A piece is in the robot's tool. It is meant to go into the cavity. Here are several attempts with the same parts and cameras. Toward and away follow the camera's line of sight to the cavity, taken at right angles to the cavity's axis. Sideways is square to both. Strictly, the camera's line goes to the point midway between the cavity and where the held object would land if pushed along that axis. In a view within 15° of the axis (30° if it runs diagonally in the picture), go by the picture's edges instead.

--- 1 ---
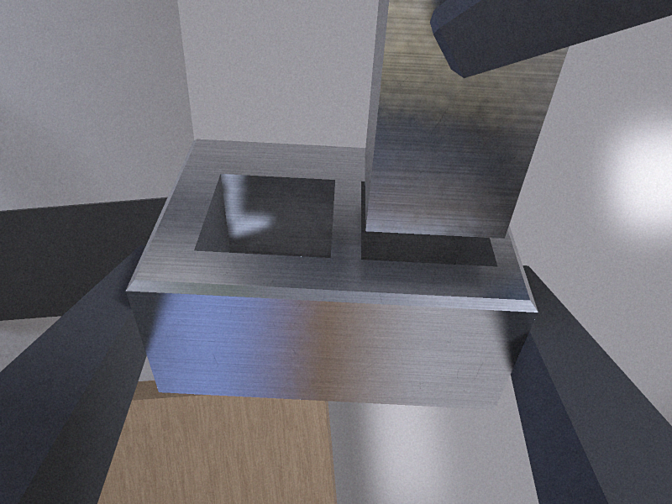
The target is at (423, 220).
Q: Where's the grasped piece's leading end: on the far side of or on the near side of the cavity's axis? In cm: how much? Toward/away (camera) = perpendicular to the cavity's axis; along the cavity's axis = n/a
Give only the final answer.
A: 0.0 cm

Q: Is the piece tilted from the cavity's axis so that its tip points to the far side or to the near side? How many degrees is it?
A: 0.0°
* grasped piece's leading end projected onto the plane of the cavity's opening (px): (423, 220)
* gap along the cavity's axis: 0.7 cm

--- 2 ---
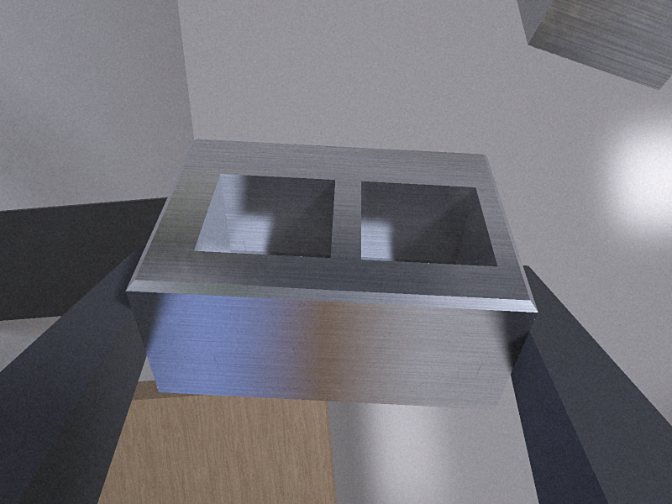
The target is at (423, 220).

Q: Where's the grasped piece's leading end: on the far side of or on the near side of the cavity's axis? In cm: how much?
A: far side, 2.4 cm

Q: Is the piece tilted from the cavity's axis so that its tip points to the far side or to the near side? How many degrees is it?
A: far side, 2.3°
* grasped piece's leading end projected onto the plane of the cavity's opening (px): (530, 181)
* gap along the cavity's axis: 3.3 cm

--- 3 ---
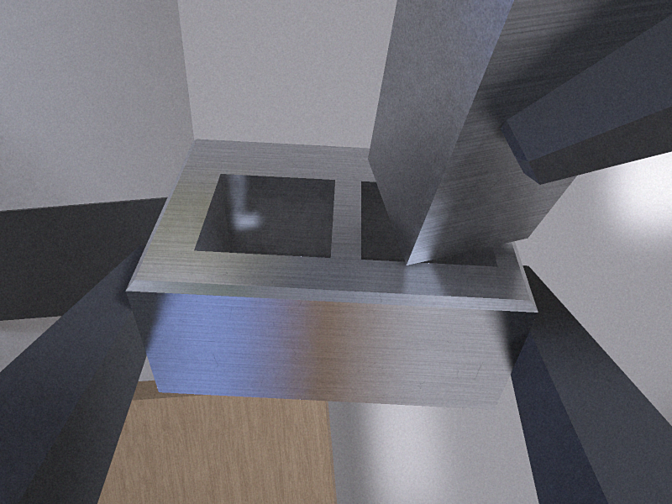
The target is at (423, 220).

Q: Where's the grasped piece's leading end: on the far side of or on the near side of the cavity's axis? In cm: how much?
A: far side, 0.2 cm

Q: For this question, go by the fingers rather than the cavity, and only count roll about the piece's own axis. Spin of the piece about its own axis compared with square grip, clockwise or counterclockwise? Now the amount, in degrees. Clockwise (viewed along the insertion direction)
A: 0.0°

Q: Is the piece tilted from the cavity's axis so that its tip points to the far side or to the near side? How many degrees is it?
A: far side, 19.4°
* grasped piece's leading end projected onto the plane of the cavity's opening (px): (440, 218)
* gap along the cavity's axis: 0.5 cm
